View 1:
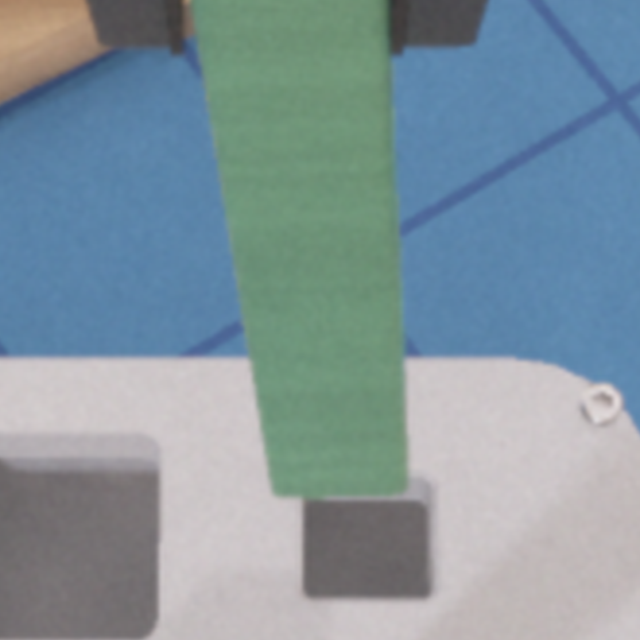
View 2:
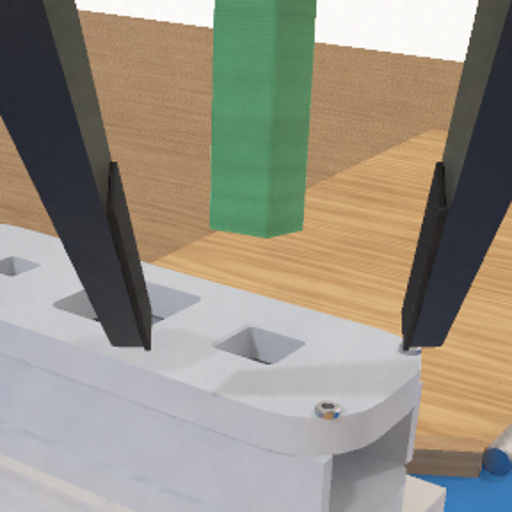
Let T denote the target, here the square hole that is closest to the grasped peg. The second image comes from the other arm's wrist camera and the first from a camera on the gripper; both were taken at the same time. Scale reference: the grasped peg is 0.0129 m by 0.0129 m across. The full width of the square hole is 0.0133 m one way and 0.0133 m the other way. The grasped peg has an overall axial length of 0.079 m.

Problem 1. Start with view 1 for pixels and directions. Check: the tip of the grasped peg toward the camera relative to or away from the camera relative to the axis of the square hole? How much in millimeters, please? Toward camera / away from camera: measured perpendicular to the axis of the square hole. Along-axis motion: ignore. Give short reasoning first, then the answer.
View 1: tip at [339, 436], square hole at [367, 535]
View 2: tip at [256, 229], square hole at [260, 342]
Let g be the gap along the axis, d the offset away from view 1's camera, and s the offset to the right in view 1
s ≈ -3.6 mm
In view 1 it looks 9.0 mm out along the axis: 0.34 g + 0.94 d + 0.02 s = 9.0
In view 2 it looks 20.1 mm out along the axis: 0.91 g + 0.32 d - 0.25 s = 20.1
Solving: g = 20.3 mm, d = 2.3 mm
Final answer: away, 2.3 mm
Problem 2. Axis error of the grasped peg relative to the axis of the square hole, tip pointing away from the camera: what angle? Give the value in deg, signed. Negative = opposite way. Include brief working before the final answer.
If it were straight, the grasped peg would be seen about 22° from end-on
It's seen about 30° from end-on
Its back end leans 30 - 22 = 8° away from the camera, so its tip points toward the camera
Final answer: -8
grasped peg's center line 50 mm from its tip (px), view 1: [305, 100]
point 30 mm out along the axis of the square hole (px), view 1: [379, 423]
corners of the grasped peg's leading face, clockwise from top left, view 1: [270, 379], [406, 374], [409, 495], [269, 499]
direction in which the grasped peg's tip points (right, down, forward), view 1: [0.07, 0.48, 0.87]
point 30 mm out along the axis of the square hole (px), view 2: [265, 180]
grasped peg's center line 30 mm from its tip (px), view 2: [264, 43]
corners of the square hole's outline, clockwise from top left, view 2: [211, 345], [251, 322], [308, 340], [270, 364]
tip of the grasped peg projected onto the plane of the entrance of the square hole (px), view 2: [253, 333]
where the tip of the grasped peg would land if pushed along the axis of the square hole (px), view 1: [334, 510]
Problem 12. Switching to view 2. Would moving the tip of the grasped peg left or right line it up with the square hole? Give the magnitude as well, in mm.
right, 1.3 mm
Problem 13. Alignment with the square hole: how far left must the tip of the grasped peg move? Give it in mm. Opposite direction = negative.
-1.3
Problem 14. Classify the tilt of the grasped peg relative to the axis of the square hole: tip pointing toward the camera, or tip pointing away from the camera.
toward
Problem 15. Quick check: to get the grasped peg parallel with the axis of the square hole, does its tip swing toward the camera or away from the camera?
away
